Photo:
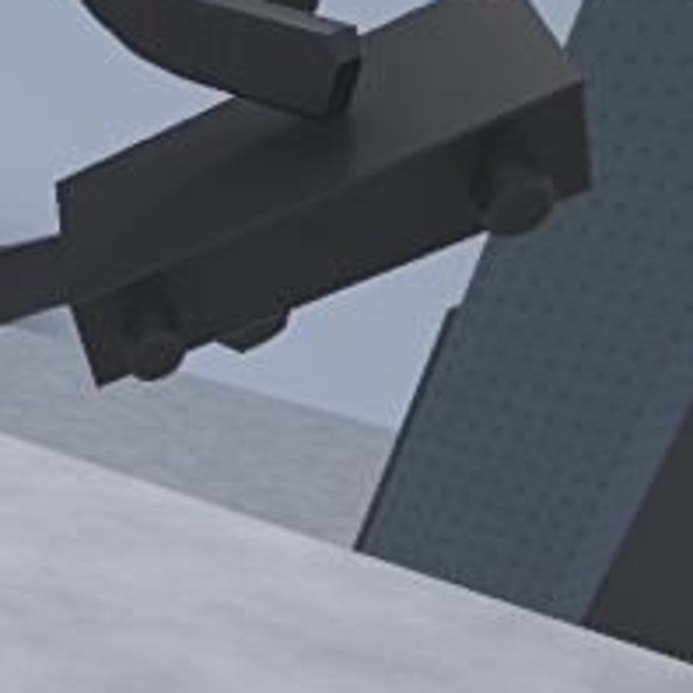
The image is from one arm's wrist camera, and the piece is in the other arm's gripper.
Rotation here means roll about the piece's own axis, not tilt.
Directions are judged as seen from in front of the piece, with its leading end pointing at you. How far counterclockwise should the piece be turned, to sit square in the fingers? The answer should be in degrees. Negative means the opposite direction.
-25

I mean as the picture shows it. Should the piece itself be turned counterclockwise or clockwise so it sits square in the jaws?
Clockwise

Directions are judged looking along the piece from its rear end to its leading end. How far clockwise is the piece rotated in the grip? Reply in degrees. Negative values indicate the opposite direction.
25
